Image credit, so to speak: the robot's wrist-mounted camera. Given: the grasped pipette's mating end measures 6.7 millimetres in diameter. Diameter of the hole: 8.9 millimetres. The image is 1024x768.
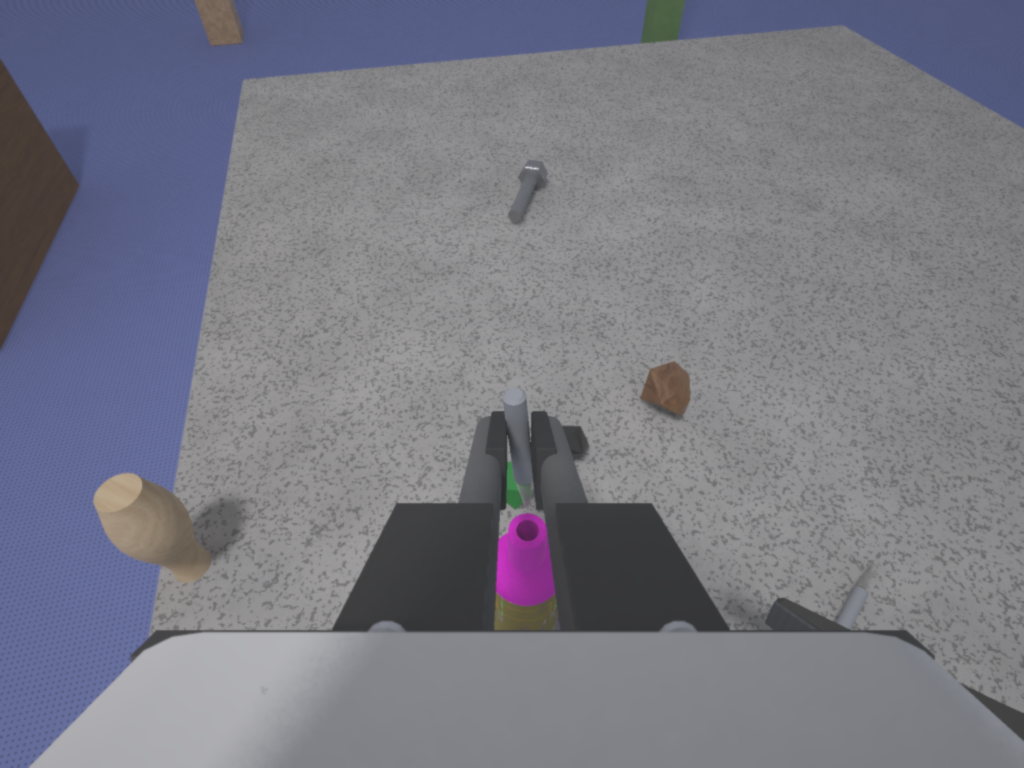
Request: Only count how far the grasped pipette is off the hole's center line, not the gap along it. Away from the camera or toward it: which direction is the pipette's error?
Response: Away from the camera.
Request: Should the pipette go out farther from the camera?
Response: No
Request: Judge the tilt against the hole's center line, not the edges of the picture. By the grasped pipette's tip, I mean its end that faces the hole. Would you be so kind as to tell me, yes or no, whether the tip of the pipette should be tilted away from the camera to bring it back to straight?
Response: Yes
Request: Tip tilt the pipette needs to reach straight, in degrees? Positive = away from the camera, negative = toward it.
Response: +2.4°
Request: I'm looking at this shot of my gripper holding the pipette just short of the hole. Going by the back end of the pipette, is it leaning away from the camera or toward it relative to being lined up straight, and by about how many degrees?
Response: Away from the camera, 2.4°
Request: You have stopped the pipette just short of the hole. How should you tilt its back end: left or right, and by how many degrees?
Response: Right, 4.9°
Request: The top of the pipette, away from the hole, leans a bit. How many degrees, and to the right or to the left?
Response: 4.9° to the left
